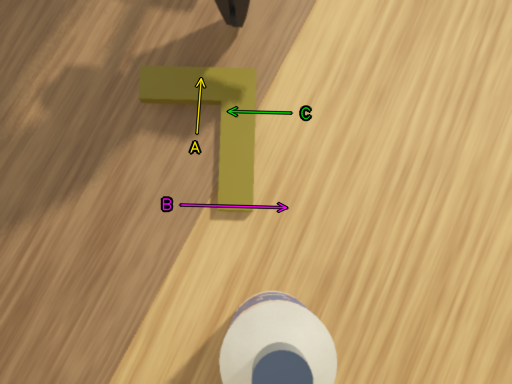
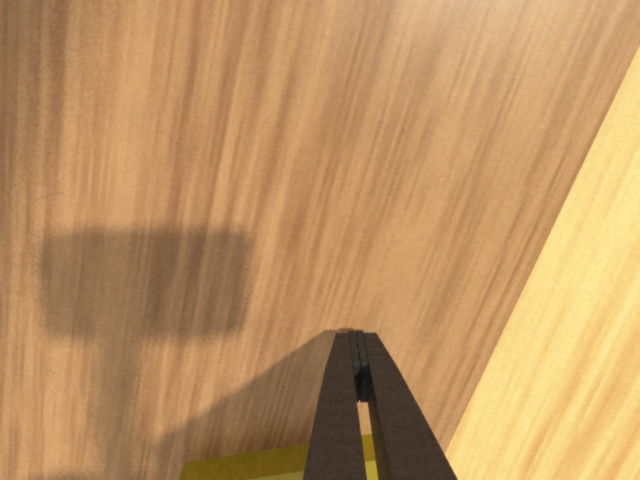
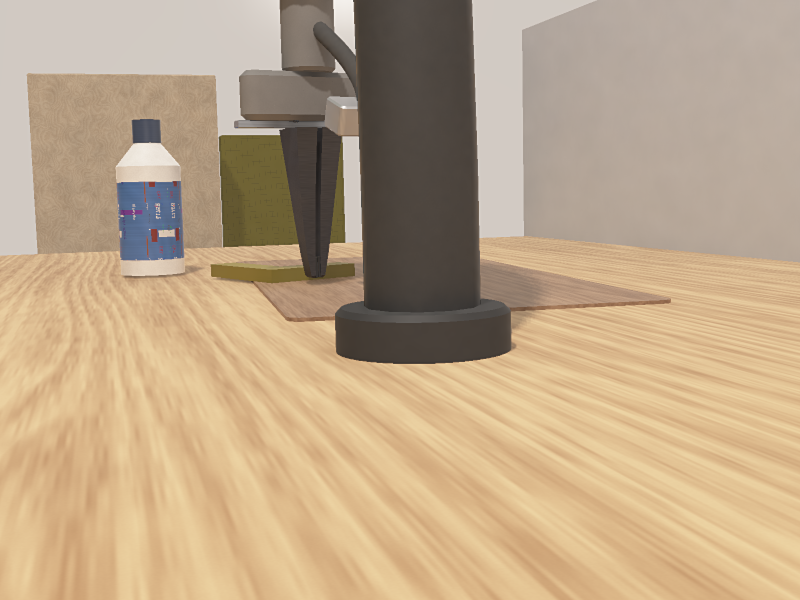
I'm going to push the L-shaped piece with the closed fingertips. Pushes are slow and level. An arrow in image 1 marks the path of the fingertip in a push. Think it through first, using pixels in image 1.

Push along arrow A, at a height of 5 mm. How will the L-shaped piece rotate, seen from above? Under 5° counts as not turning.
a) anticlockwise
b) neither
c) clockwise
Center of mass: [217, 119]
Path: [197, 133] to [201, 78]
Looking along the push, its line passes 15 mm left of the center of mass.
Pushing on the left turns it clockwise.
Answer: c
